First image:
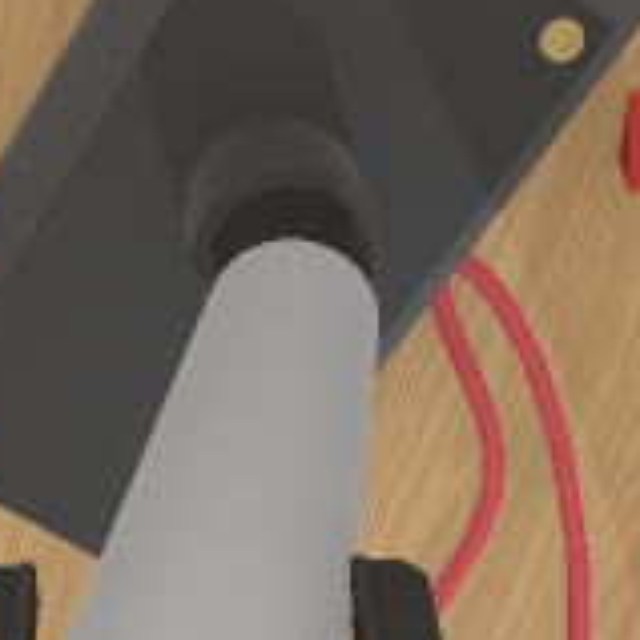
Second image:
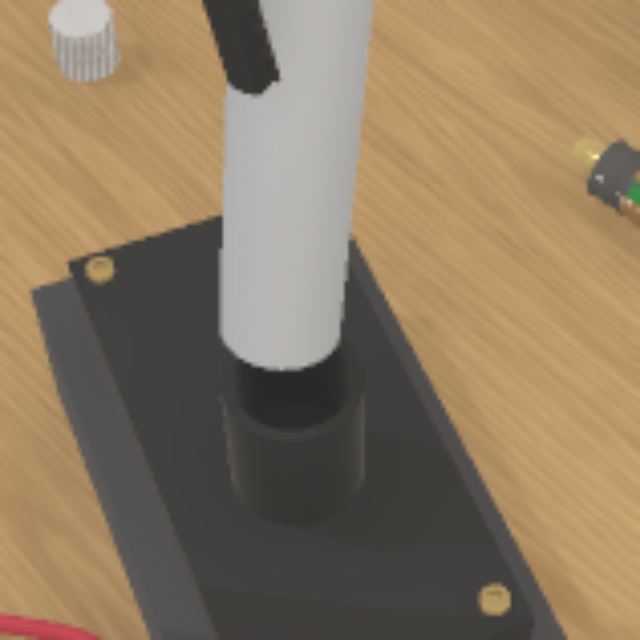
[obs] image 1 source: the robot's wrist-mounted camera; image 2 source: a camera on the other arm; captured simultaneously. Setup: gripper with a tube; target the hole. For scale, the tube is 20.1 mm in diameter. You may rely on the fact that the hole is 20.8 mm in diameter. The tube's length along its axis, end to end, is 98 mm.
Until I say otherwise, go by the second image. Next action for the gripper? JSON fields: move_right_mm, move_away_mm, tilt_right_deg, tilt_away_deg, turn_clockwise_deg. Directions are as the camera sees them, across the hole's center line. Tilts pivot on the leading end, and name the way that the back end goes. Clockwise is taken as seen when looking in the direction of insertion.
{"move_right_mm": 1.5, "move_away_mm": -2.1, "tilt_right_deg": -6, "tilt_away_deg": -9, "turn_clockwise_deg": 0}
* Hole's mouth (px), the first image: [289, 266]
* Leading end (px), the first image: [291, 321]
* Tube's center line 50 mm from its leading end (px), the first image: [235, 546]
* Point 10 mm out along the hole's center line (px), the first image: [296, 294]
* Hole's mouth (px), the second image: [292, 380]
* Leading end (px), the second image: [280, 327]
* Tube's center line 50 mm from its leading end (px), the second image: [296, 73]
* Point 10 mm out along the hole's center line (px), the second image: [290, 345]
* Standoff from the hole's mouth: 12.3 mm
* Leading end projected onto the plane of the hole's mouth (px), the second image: [283, 371]
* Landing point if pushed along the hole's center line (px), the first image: [283, 285]
